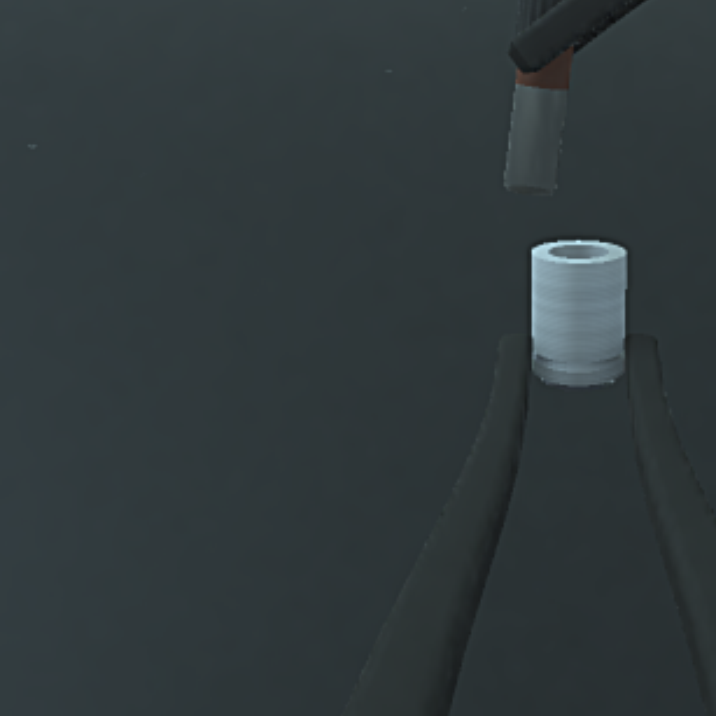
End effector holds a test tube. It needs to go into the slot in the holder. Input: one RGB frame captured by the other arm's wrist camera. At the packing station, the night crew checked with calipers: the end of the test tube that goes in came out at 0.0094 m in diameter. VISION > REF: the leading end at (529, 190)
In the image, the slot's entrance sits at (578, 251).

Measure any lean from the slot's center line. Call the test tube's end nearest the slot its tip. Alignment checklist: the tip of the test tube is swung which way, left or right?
left
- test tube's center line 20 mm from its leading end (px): (542, 81)
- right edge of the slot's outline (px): (609, 251)
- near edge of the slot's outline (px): (579, 258)
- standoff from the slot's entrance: 11.6 mm
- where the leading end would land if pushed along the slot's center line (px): (529, 252)
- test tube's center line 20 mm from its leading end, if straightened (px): (528, 80)
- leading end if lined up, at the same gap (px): (578, 189)
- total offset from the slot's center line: 9.1 mm
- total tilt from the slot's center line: 7°
